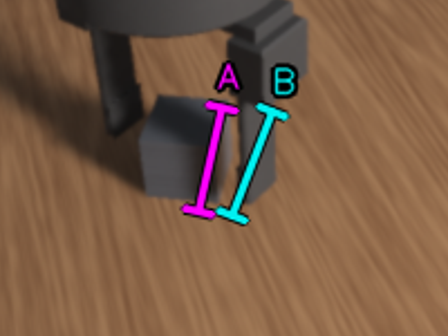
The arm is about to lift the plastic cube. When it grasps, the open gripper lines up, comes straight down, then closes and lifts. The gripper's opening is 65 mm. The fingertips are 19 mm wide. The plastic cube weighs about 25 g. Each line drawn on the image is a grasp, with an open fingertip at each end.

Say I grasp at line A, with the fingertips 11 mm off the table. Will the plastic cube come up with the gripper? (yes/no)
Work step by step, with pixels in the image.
Open fingertips: [198, 211] and [222, 107]
Way in: clear.
The fingers overlap it by 19 mm from their tips.
Width at the pads: 30 mm
Once gripped, the pads press on it head-on.
Weight: about 25 g
Center of mass: [188, 148], 10 mm horizontally from the middle of where it's gripped
The pads can hold that.
Answer: yes
